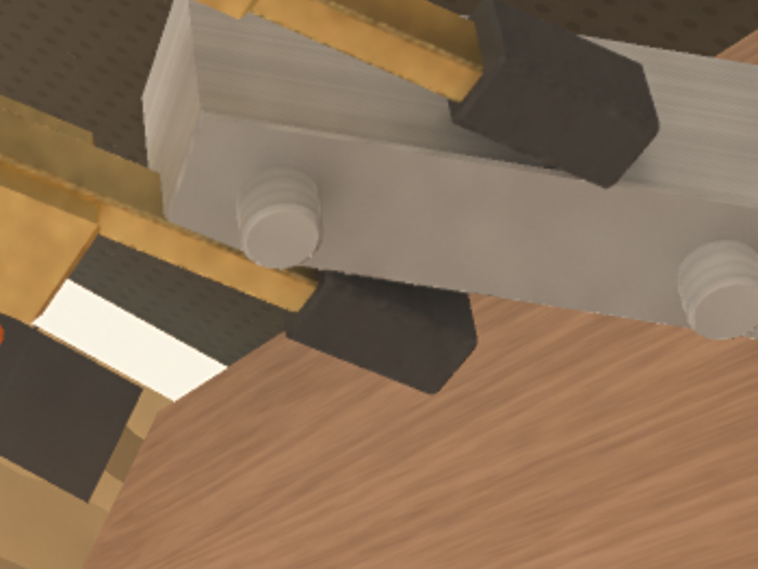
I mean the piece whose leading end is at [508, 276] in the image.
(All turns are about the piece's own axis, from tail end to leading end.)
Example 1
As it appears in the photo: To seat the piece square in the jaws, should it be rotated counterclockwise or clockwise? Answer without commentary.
clockwise
